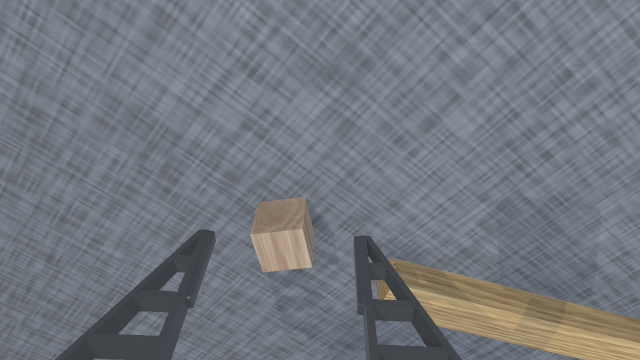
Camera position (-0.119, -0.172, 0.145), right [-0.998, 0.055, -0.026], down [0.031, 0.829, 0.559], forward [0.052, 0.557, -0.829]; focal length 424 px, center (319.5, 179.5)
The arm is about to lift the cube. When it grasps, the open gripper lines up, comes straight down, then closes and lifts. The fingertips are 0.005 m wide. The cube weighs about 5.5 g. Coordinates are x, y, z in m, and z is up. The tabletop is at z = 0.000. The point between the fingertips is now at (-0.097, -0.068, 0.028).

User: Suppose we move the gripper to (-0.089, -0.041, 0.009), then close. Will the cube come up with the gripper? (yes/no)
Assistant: no

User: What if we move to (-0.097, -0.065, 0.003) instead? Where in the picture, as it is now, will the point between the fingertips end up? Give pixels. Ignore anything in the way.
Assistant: (290, 204)

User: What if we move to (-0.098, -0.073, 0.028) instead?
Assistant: (287, 226)

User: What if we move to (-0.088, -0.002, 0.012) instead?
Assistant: (284, 318)

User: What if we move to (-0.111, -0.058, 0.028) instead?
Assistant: (325, 257)

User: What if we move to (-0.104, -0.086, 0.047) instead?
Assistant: (294, 237)
